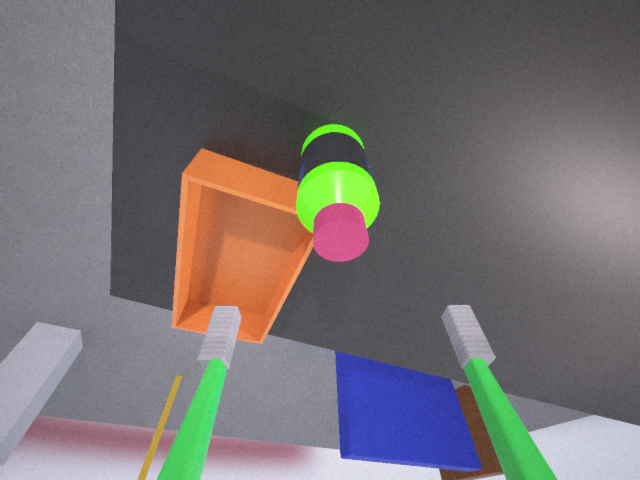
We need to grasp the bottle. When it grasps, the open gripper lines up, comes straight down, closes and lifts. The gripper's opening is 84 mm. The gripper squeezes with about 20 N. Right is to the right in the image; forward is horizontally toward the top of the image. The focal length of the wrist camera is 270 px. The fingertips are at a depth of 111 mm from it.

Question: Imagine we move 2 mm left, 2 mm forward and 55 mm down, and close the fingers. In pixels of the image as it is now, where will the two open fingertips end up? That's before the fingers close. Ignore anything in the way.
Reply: [256, 224] and [407, 224]

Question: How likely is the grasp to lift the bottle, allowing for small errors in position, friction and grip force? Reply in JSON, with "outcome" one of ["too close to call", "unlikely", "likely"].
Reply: {"outcome": "likely"}

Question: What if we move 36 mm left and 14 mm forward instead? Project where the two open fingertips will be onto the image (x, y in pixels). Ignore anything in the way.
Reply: [137, 291] and [360, 290]

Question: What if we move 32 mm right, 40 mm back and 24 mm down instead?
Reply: [318, 315] and [463, 314]

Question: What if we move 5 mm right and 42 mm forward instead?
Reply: [227, 233] and [499, 233]

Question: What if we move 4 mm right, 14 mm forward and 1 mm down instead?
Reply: [243, 288] and [463, 288]

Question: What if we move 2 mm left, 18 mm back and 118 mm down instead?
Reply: [274, 193] and [382, 193]

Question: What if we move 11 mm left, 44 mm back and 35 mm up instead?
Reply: [216, 442] and [414, 441]

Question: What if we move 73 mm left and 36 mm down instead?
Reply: [110, 251] and [276, 251]

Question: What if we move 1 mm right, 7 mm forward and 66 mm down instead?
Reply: [264, 206] and [409, 206]
